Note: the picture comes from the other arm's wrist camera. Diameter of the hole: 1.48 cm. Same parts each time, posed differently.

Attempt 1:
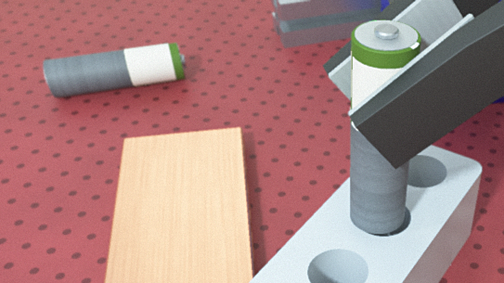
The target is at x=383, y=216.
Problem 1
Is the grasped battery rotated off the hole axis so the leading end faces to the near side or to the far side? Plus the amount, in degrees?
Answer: 1° to the near side
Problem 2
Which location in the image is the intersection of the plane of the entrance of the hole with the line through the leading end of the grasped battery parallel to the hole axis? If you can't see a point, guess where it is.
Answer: x=377, y=217

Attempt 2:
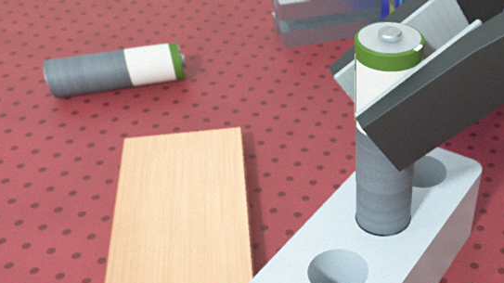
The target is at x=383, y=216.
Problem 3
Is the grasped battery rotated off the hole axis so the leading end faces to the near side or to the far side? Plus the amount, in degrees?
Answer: 0°
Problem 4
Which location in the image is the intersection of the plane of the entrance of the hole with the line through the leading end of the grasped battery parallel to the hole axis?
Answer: x=383, y=216

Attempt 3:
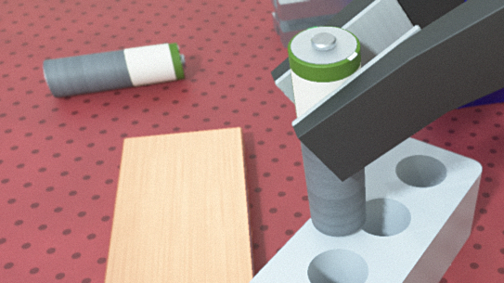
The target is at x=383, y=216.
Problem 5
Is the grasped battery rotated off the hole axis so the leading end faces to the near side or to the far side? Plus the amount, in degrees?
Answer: 4° to the far side
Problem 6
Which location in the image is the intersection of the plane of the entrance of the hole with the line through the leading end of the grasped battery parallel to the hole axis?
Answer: x=339, y=220

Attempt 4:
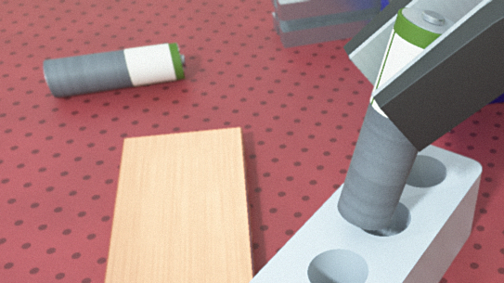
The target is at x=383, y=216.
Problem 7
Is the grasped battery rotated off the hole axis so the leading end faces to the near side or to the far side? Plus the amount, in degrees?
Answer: 8° to the near side
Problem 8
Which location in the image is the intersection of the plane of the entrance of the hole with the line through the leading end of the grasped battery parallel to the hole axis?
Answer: x=364, y=226

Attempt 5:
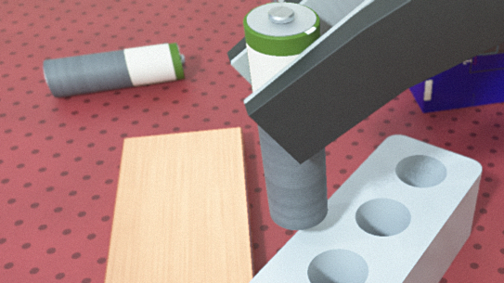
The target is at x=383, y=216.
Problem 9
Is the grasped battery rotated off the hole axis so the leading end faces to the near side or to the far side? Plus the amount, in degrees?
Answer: 1° to the far side
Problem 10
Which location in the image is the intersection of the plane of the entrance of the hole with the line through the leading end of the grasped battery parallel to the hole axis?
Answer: x=301, y=230

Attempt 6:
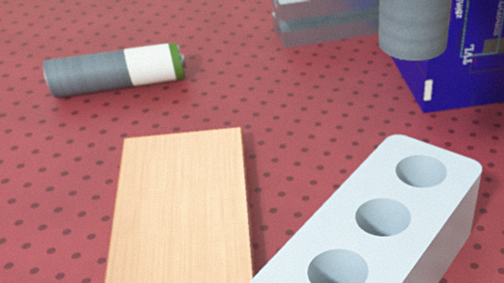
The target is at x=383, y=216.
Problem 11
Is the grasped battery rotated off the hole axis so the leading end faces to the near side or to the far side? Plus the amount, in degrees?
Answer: 0°
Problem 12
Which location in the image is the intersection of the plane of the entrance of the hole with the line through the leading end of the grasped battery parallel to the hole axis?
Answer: x=401, y=211

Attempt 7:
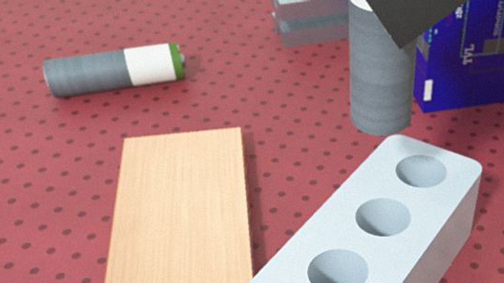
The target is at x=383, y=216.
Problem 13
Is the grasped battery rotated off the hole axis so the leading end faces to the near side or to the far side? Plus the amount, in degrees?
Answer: 2° to the far side
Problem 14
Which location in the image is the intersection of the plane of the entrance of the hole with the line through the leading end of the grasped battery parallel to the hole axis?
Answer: x=378, y=205

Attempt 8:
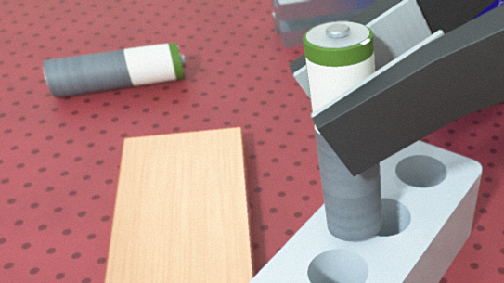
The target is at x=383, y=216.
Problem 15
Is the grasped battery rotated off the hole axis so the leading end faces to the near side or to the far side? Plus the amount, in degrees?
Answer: 5° to the near side
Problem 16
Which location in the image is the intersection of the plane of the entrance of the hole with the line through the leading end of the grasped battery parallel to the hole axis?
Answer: x=355, y=226
